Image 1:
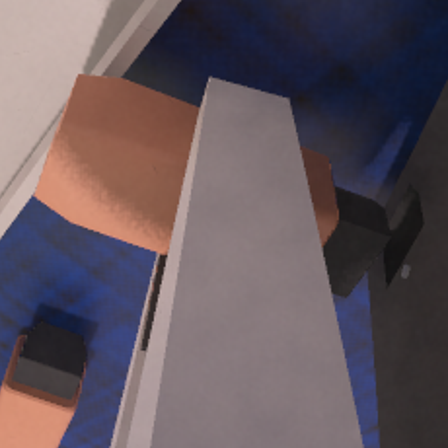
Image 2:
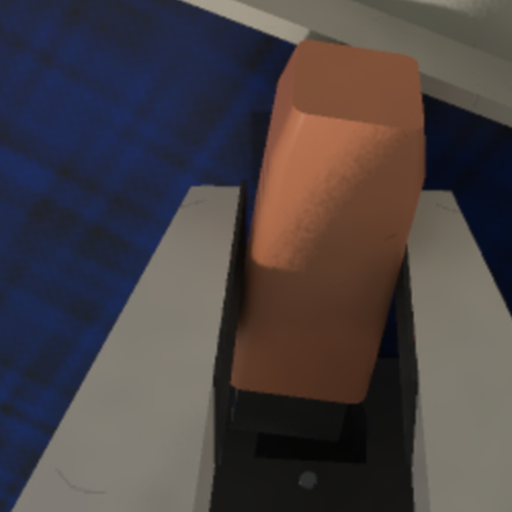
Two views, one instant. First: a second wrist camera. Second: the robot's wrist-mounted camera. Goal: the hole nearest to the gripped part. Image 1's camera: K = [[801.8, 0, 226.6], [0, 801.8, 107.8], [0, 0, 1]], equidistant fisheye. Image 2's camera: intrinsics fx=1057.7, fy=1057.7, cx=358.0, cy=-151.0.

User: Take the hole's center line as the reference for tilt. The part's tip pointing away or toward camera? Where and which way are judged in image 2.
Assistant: away
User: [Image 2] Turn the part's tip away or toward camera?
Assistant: toward
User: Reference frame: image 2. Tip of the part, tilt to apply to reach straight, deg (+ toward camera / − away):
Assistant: 3°
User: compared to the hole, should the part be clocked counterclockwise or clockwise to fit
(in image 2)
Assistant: clockwise
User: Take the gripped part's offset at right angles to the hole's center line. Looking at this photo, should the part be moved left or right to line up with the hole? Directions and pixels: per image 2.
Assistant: It should be moved right.
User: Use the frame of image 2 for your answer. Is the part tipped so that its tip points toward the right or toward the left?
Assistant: Its tip points toward the left.
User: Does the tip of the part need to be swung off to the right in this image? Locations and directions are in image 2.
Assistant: Yes.
